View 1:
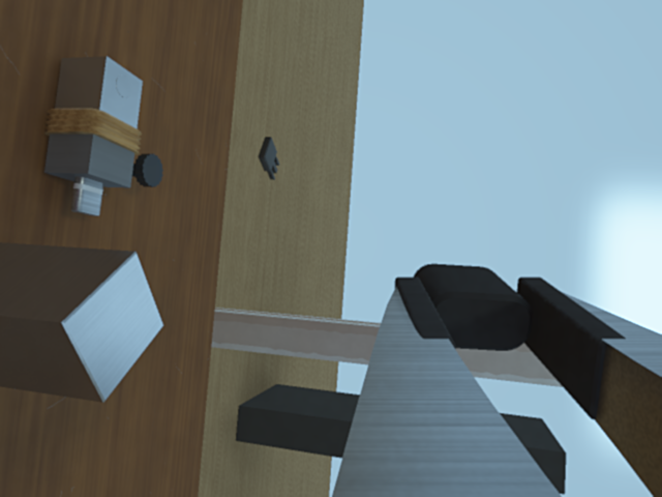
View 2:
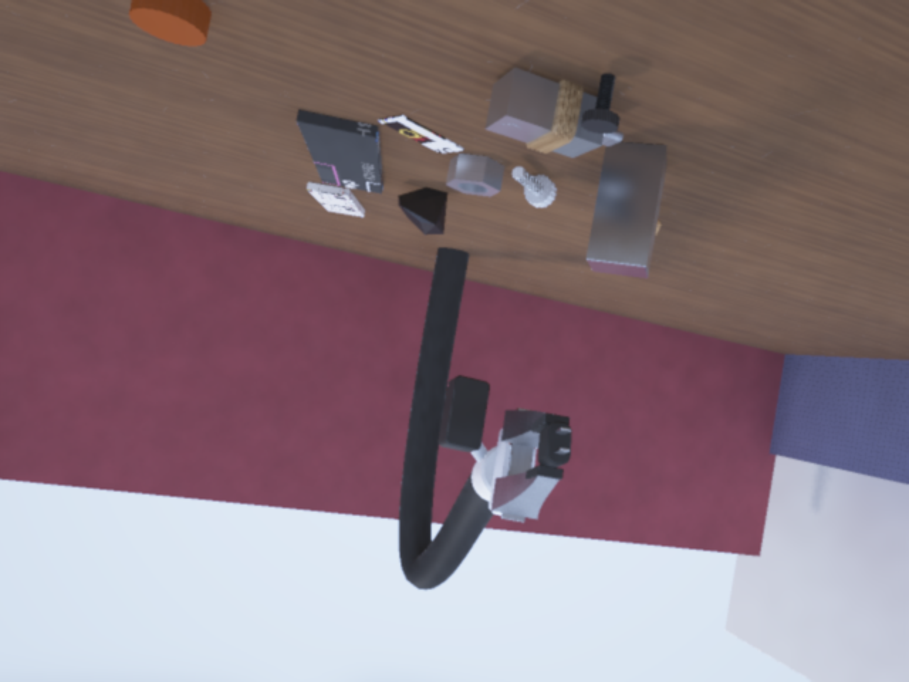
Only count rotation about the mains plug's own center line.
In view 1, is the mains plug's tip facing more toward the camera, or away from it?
Away
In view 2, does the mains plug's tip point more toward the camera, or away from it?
Toward
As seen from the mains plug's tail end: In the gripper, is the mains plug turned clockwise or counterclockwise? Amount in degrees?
Clockwise, 4 deg
